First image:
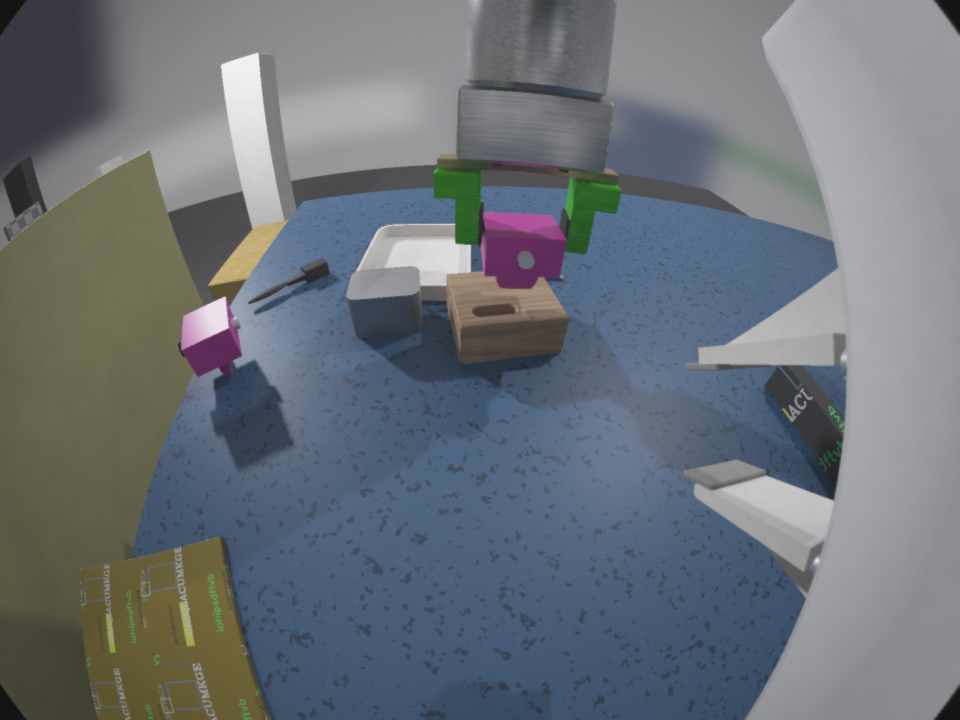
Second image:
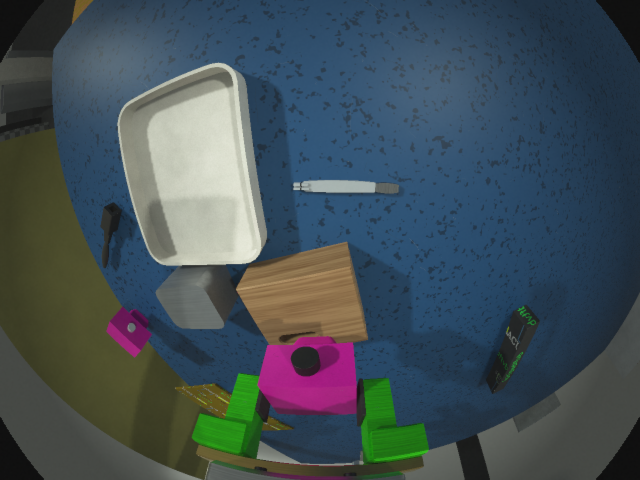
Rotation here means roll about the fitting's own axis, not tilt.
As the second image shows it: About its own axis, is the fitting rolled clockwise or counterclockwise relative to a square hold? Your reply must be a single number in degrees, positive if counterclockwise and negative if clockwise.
5.7

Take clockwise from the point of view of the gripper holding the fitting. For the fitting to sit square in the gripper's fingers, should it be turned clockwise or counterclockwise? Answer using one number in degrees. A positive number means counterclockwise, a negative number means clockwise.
-5.7

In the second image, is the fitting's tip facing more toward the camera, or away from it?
Away
